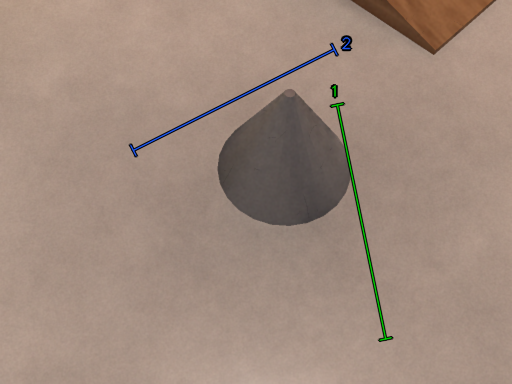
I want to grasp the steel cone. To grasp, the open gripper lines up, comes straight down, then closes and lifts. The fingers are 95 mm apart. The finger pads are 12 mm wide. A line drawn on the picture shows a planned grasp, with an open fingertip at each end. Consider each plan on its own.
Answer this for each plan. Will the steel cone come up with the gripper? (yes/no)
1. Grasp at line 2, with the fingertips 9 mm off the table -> no
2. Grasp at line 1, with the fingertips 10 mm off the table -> no
